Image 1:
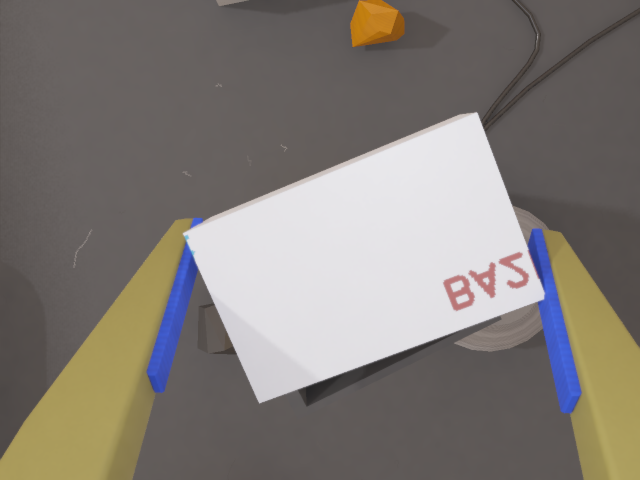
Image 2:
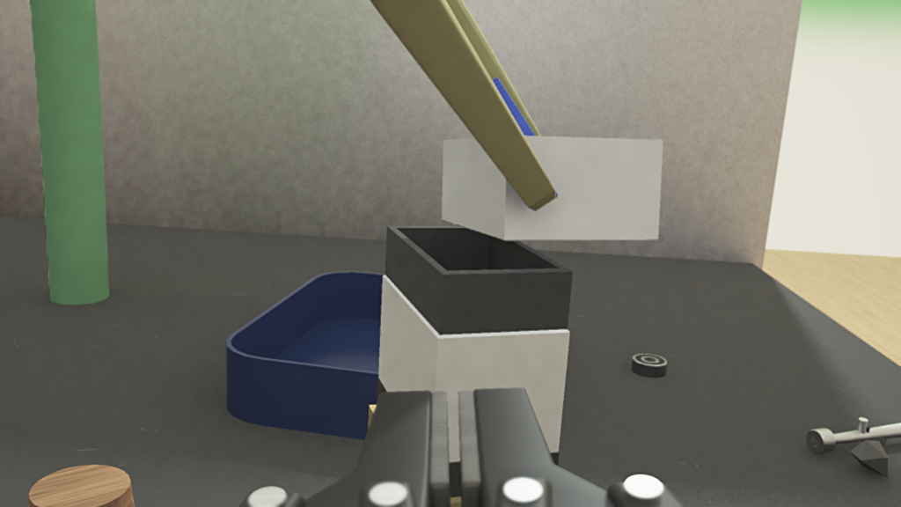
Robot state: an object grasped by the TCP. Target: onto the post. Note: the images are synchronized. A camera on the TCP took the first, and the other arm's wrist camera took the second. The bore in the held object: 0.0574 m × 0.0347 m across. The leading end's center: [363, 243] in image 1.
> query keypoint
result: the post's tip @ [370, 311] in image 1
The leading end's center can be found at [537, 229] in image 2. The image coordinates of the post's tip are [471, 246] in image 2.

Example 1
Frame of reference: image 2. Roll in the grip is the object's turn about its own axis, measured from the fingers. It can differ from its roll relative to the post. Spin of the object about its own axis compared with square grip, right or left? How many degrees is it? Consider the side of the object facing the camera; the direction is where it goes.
Right, 24°
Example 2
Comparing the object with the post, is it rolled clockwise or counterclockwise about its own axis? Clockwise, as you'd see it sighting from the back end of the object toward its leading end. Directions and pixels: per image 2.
Clockwise
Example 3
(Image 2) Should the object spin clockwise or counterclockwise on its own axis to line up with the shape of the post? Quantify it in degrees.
Counterclockwise, 4°
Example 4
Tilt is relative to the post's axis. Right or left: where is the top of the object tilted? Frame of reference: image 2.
left
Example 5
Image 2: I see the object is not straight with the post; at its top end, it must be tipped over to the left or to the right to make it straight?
It must be tipped to the right.
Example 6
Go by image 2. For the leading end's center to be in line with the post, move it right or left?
Left
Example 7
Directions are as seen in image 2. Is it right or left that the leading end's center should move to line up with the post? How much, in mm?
Left, 17.3 mm
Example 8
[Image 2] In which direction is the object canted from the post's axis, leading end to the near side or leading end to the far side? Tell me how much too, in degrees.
Near side, 6°
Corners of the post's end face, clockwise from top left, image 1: [236, 302], [444, 198], [501, 319], [298, 419]
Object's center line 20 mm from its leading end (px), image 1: [362, 261]
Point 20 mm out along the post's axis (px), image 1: [380, 332]
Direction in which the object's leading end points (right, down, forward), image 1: [0.07, -0.17, 0.98]
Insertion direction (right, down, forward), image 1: [-0.03, -0.12, 0.99]
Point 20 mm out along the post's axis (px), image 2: [476, 172]
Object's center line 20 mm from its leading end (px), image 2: [540, 153]
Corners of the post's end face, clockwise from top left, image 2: [387, 225], [492, 225], [572, 271], [443, 274]
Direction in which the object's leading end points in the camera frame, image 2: [-0.02, 0.99, 0.11]
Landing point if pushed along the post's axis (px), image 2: [535, 250]
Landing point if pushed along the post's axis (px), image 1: [360, 240]
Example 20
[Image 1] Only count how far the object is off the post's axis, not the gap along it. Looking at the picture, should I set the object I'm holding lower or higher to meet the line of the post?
lower
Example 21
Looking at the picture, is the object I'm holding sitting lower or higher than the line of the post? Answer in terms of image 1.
higher
